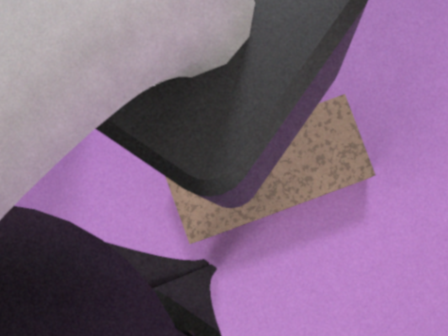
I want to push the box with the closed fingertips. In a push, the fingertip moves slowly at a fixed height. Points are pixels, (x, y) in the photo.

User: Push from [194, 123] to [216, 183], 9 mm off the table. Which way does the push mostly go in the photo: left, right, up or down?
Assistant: down

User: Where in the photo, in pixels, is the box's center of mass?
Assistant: [269, 170]

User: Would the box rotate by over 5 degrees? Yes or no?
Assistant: Yes
